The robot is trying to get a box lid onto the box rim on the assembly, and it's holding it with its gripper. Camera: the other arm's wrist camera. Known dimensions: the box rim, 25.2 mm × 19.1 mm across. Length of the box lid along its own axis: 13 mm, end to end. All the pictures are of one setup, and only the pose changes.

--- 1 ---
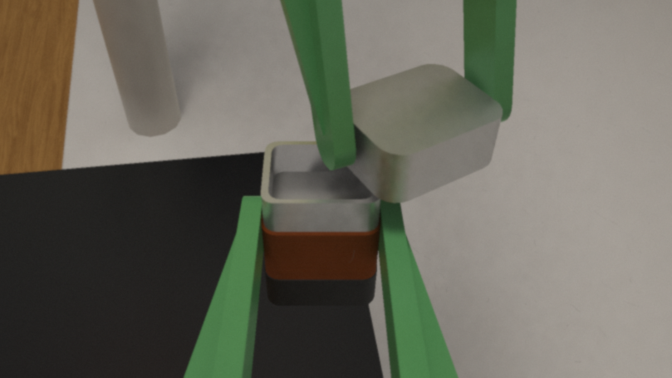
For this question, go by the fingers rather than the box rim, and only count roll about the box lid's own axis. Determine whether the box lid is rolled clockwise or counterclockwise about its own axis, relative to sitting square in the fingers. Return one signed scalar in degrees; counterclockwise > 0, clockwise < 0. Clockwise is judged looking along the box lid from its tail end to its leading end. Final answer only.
9

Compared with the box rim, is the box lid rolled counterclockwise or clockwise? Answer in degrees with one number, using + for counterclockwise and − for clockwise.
31

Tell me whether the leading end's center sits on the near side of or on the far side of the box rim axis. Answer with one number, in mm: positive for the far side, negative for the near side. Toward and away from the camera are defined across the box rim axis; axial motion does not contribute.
6

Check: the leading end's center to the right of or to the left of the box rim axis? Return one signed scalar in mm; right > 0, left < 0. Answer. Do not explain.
20
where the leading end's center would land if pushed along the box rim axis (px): [411, 158]

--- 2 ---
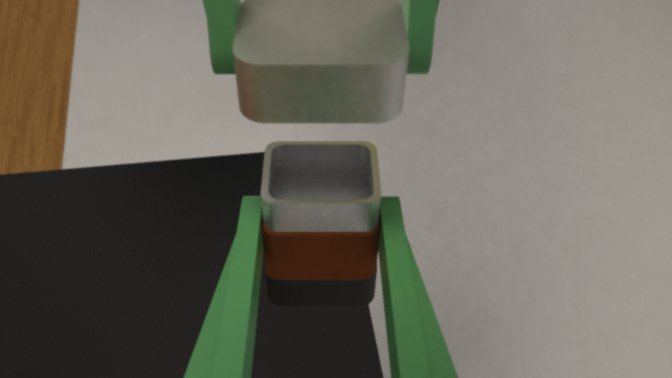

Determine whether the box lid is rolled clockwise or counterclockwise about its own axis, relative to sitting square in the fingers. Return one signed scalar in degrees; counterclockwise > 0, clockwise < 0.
0

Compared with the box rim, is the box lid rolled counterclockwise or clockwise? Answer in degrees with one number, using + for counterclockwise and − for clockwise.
0

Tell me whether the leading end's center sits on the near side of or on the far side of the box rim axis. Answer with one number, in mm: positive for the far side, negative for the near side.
0

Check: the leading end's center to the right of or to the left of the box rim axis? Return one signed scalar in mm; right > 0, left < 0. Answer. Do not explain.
0
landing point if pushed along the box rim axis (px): [320, 170]

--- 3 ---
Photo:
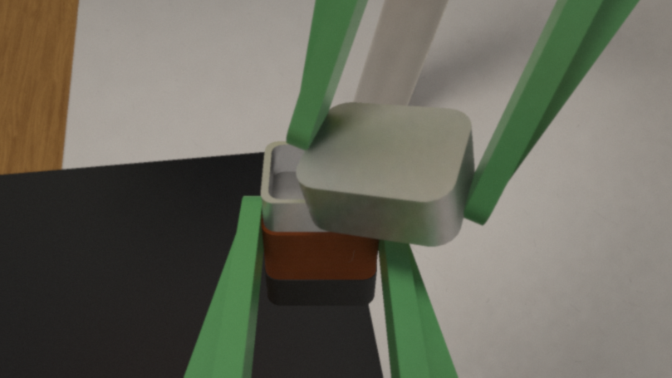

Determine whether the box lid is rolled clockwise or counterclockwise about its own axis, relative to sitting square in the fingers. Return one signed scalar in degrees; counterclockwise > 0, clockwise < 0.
2

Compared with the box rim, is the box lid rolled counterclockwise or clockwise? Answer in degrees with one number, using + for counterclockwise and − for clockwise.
-21

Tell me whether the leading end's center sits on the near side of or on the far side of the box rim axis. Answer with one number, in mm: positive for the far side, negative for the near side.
-9

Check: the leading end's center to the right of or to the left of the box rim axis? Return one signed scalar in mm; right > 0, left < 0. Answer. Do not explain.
15
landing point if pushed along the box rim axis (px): [391, 205]

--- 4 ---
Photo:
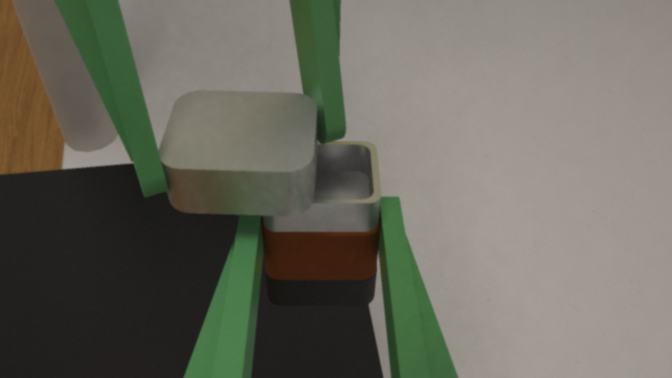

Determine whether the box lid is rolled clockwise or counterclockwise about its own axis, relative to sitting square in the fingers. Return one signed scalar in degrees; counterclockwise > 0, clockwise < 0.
-27

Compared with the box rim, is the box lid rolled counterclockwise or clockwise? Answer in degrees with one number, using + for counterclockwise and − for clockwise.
-2

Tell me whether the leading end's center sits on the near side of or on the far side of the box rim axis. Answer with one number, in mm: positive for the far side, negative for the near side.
0

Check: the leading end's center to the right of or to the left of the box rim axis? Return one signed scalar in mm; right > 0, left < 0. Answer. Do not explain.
-16
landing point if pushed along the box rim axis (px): [246, 175]

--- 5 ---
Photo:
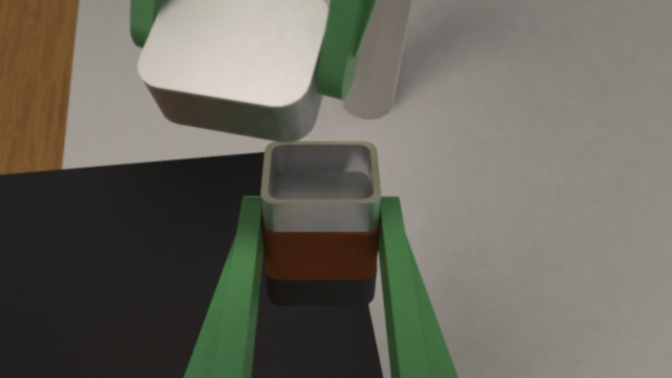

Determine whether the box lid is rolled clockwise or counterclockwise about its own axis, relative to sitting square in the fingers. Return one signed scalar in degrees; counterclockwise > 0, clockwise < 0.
5

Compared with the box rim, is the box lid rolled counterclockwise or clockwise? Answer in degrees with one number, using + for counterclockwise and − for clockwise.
-14

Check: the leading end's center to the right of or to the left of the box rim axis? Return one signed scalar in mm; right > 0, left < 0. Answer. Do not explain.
-14
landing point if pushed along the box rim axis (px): [256, 172]

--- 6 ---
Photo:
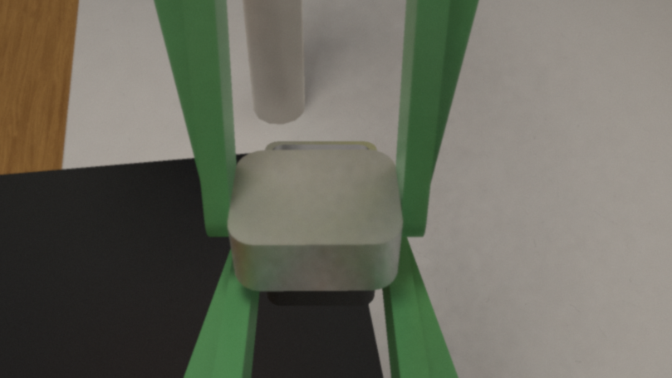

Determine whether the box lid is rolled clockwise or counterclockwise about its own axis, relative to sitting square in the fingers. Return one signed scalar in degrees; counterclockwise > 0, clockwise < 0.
0

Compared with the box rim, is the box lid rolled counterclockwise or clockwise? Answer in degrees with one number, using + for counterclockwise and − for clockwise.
0

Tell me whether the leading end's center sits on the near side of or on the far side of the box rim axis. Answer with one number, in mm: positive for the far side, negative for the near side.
-20

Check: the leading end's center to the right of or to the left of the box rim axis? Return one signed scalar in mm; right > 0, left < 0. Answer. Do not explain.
-1
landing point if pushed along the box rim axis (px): [316, 242]

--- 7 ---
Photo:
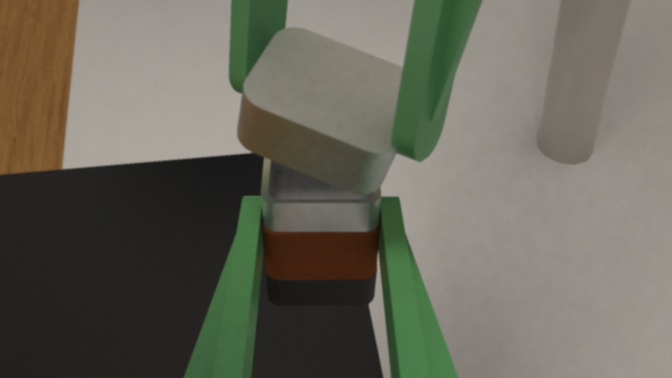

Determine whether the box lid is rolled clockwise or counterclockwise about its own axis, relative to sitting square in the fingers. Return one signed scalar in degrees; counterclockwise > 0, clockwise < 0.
17

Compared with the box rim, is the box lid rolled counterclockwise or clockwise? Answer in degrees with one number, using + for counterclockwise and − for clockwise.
-19

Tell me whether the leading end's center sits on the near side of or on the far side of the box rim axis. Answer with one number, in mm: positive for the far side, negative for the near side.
-2

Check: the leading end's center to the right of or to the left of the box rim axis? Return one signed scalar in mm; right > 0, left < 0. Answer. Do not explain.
0
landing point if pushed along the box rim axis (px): [321, 176]

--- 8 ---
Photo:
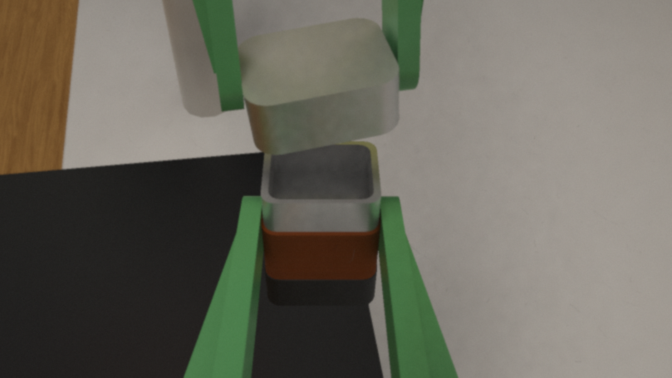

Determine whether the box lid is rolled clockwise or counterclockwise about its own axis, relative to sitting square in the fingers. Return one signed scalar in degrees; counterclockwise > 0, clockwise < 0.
0

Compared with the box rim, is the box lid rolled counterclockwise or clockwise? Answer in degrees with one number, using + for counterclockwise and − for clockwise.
11

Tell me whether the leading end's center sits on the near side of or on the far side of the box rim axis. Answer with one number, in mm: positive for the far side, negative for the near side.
7

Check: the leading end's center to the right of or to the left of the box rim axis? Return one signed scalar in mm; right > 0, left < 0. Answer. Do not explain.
0
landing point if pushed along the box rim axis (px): [320, 150]
